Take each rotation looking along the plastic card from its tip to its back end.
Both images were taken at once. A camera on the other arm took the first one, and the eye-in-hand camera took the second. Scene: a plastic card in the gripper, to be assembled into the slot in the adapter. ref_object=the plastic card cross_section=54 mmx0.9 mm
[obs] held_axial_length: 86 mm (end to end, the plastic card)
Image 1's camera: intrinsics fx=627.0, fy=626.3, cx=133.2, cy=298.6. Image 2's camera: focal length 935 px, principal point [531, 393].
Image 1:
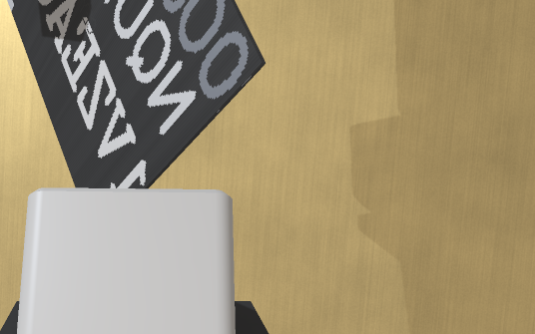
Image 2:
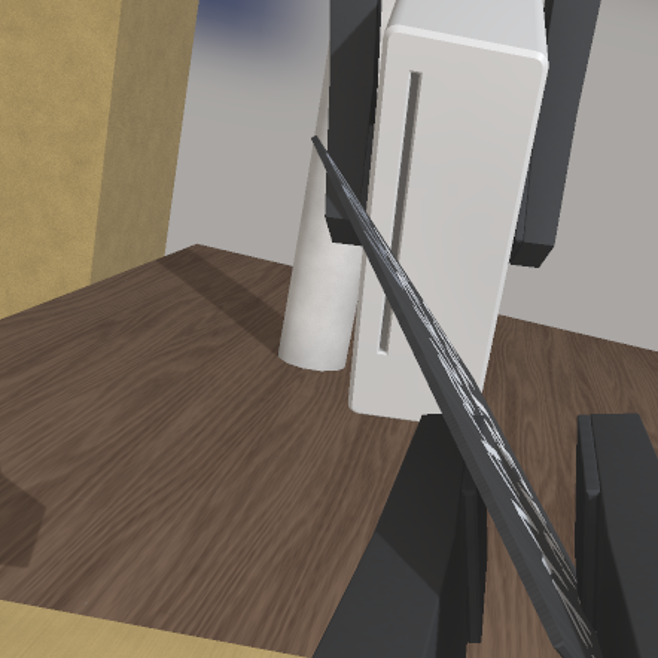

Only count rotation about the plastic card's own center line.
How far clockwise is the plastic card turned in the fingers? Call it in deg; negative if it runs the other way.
+22
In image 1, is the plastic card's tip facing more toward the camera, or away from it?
Toward
